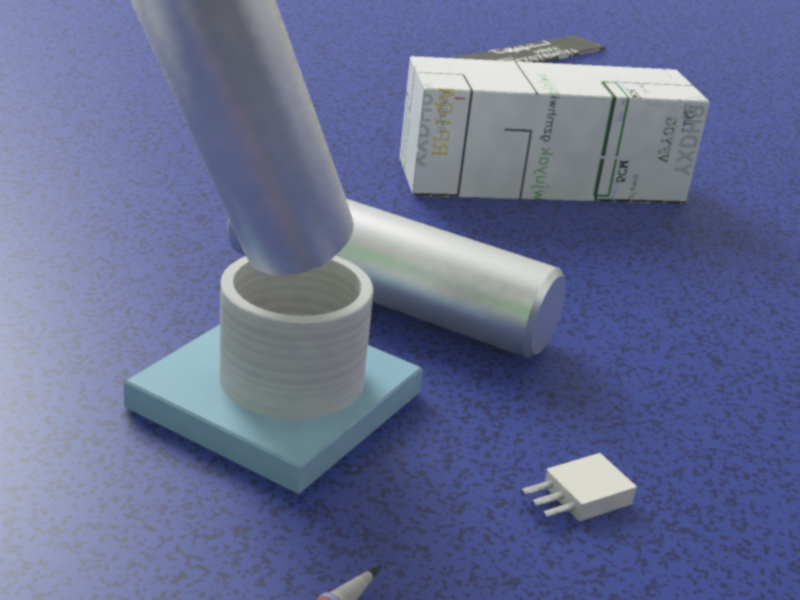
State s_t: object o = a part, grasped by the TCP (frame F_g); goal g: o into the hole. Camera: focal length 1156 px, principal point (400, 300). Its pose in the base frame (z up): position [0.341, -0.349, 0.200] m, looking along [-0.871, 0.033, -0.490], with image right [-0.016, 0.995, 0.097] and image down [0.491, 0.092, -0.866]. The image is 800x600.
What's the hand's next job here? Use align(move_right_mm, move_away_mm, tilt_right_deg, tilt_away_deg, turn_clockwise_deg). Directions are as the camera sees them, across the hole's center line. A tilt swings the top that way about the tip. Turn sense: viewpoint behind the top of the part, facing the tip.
align(-0.4, 1.9, 20, 13, 0)
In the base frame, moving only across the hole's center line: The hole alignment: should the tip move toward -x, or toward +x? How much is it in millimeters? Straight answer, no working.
1.9 mm -x
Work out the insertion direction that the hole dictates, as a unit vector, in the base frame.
[0.00, 0.00, -1.00]
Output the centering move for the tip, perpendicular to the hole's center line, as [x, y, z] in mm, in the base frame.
[-1.9, -0.5, 0.0]
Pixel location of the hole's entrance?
(297, 282)
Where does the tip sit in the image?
(301, 241)
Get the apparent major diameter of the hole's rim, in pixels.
129
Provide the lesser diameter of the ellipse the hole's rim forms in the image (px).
62
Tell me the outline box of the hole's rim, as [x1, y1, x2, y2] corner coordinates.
[232, 253, 361, 315]
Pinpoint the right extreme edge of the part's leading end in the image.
(348, 231)
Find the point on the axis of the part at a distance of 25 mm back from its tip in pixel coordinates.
(272, 170)
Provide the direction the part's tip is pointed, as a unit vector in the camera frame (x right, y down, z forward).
[0.24, 0.71, 0.66]
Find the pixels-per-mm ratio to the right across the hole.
3.6
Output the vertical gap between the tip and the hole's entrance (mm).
14.1
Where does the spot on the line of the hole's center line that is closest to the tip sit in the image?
(300, 238)
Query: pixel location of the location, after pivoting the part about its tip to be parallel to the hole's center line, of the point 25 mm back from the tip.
(306, 157)
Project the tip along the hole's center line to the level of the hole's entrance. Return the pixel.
(298, 286)
